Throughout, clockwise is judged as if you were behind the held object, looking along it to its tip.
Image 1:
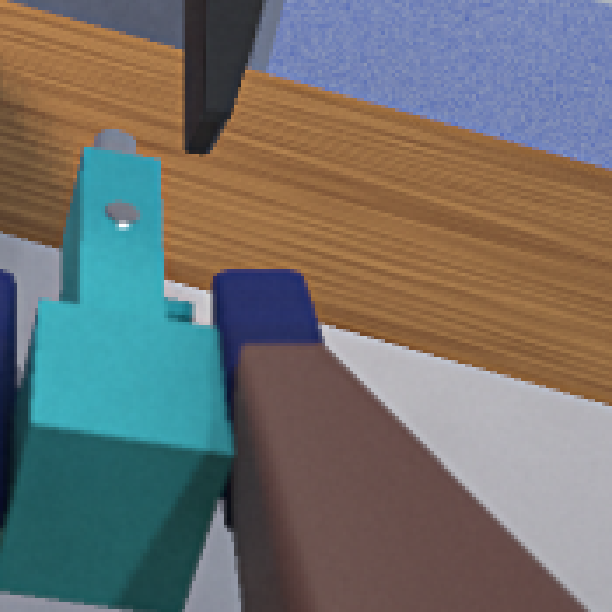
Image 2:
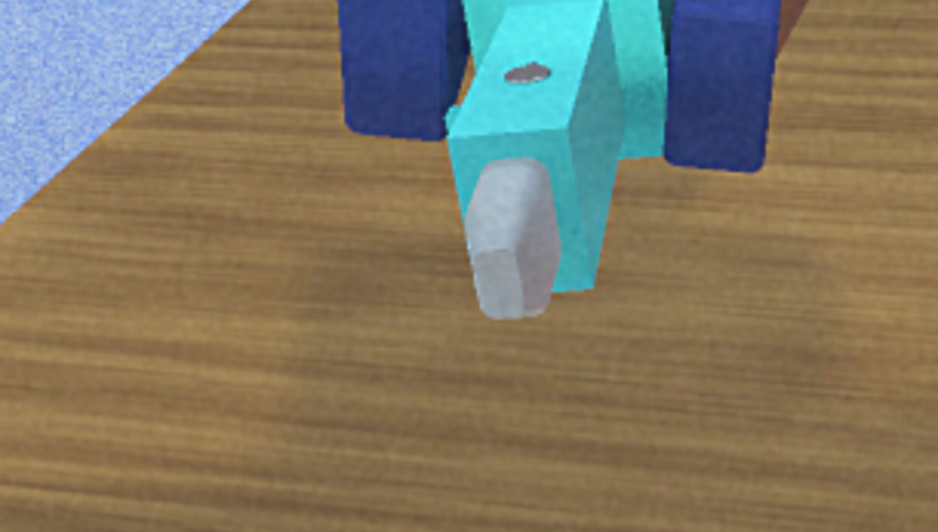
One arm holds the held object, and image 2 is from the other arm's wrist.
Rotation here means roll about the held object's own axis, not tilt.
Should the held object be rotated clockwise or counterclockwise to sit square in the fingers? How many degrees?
12° counterclockwise
